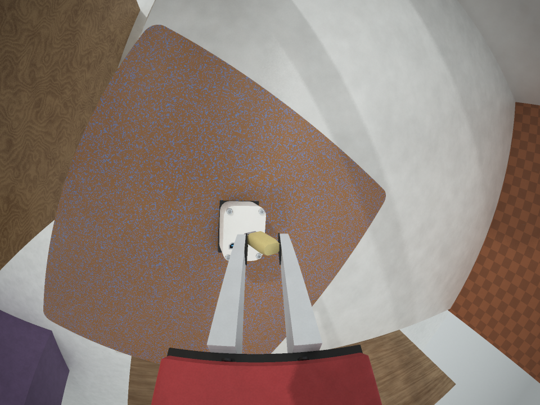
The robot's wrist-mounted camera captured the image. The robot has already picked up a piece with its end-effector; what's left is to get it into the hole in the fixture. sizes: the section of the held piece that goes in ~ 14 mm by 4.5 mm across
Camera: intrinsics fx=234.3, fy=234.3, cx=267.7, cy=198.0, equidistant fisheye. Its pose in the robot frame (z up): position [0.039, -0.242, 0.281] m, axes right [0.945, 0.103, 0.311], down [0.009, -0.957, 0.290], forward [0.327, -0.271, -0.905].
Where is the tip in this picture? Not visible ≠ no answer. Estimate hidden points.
(249, 234)

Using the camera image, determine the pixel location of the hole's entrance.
(236, 245)

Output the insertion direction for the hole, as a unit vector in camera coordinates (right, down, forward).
[-0.32, -0.15, 0.93]

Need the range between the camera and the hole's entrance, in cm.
24.8 cm

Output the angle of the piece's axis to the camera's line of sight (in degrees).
34 deg

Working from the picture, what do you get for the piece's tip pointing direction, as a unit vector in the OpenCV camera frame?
[-0.53, -0.18, 0.83]

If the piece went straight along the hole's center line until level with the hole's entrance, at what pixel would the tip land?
(238, 220)

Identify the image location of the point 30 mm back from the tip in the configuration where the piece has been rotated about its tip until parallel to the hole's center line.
(260, 246)

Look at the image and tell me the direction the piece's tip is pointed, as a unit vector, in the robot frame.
[-0.23, -0.11, -0.97]

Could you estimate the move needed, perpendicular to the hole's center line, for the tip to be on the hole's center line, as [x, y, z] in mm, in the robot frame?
[-0.8, -27.0, 3.9]

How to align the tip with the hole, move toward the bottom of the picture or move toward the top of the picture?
Down

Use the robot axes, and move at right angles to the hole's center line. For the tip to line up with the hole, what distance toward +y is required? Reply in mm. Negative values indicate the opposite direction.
-27.0

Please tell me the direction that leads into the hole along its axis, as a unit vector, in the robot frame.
[0.00, -0.14, -0.99]

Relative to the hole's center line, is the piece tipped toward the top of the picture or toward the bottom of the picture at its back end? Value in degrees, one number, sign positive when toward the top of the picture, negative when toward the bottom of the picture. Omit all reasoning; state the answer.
-3

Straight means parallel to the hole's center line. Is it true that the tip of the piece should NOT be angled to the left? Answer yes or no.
yes

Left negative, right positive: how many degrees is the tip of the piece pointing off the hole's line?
-13°

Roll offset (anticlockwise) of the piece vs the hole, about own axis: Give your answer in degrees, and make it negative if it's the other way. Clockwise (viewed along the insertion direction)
6
